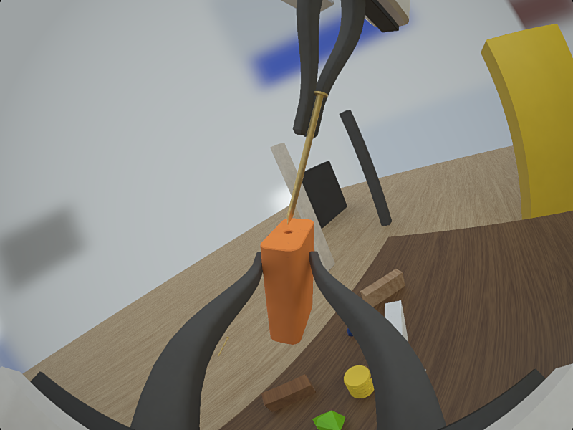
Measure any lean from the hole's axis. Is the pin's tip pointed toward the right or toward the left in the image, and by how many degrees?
Toward the left, 16°
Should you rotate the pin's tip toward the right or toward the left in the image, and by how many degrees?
Toward the right, 16°
